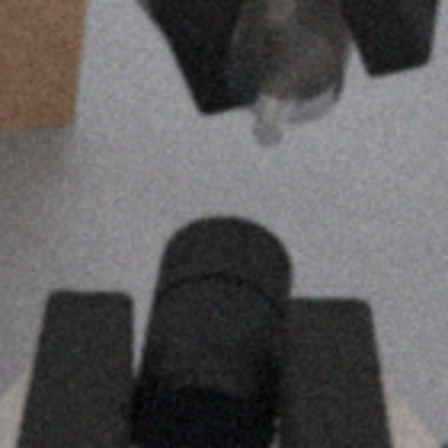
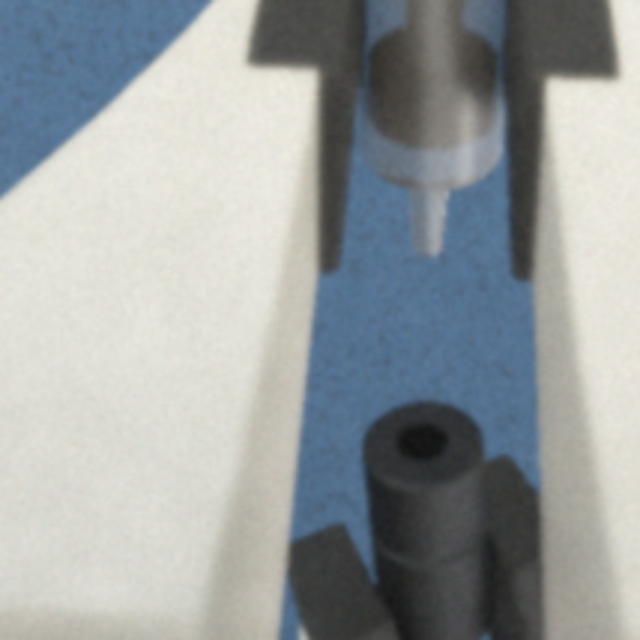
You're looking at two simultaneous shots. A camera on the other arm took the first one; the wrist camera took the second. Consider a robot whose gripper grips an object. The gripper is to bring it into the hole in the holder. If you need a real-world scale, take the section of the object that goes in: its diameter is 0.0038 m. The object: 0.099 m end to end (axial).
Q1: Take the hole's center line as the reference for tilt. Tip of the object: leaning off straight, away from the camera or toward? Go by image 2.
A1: Away

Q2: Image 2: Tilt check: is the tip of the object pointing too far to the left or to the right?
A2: left

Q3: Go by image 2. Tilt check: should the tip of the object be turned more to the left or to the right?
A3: right

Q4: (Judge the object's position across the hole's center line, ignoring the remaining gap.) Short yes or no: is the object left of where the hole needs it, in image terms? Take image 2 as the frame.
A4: No

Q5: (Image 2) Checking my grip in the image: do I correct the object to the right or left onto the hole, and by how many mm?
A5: Left, 2.0 mm

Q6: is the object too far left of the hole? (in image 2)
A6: no
